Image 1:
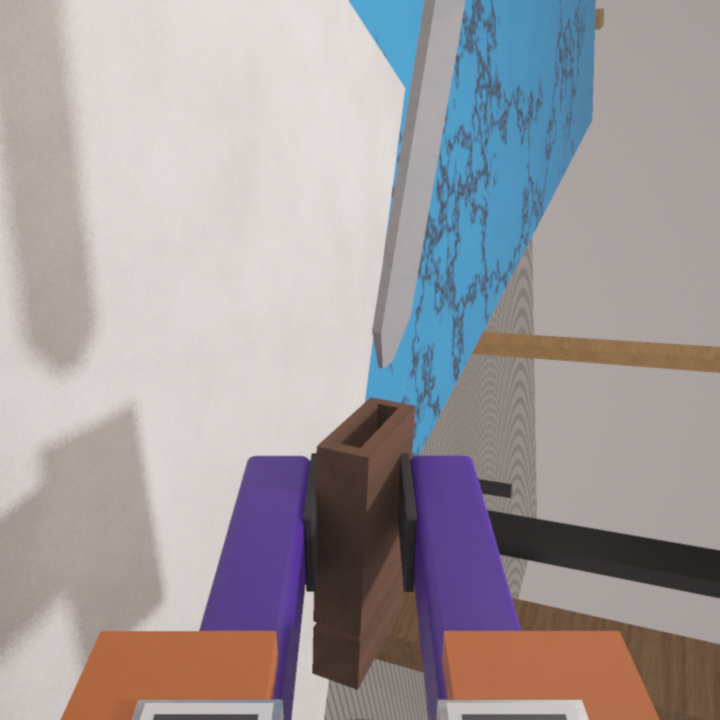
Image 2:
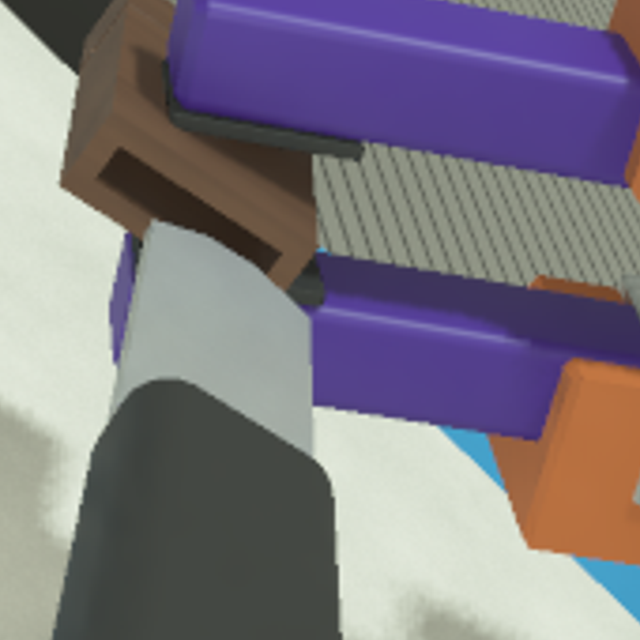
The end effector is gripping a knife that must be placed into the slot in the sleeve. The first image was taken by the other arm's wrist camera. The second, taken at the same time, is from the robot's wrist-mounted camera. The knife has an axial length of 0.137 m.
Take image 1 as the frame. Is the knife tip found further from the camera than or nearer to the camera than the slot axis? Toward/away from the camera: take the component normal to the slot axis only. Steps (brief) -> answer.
Image 1: tip at (385, 364), slot at (369, 424)
Image 2: tip at (229, 254), slot at (189, 216)
Let g be the gap along the axis, d the offset away from image 1's camera, and s the offset to the right in image 1
s ≈ 2.4 mm
In image 1 it looks 11.2 mm out along the axis: 0.91 g + 0.41 d = 11.2
In image 2 it looks 4.3 mm across the axis (right is positive): -0.98 d + 0.21 s = 4.3
Solving: g = 14.1 mm, d = -3.9 mm
=> nearer
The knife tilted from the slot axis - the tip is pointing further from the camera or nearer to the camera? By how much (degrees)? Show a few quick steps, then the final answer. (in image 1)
If it were straight, the knife would be seen about 71° from end-on
It's seen about 74° from end-on
Its rear end leans 74 - 71 = 3° further from the camera, so its tip points nearer to the camera
=> nearer, 3°
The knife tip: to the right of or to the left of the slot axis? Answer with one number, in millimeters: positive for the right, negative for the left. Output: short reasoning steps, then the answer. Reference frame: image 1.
Tip at (385, 364), slot at (369, 424)
Gap along the axis ≈ 14.0 mm
Pushed straight in, it lands at (381, 433)
Its miss has a component of 12.4 px to the right
Scale that way ≈ 5.1 px/mm
Offset = 12.4 / 5.1 = 2.4 mm
=> 2.4
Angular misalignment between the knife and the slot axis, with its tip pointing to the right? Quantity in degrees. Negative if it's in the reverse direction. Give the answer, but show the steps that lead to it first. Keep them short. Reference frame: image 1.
Tip at (385, 364)
50 mm back along its center line: (433, 78)
If it were straight, that would be at (400, 74)
The difference has a component of 33.0 px to the right
At about 6.1 px/mm, that's 33.0 / 6.1 = 5.4 mm
Its rear end leans asin(5.4 / 50) = 6° that way, so its tip points to the left
=> -6
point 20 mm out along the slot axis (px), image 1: (374, 327)
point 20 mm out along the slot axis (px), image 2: (185, 288)
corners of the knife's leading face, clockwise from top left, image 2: (207, 236), (255, 266), (250, 272), (203, 242)
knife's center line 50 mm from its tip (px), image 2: (217, 413)
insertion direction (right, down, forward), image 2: [0.00, -0.39, 0.92]
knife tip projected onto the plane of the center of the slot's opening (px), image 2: (229, 205)
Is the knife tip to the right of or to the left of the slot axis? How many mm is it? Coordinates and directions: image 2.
right, 4.3 mm
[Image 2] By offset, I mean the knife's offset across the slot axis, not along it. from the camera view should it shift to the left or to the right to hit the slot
to the left
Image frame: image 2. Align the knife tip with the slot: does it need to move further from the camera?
yes
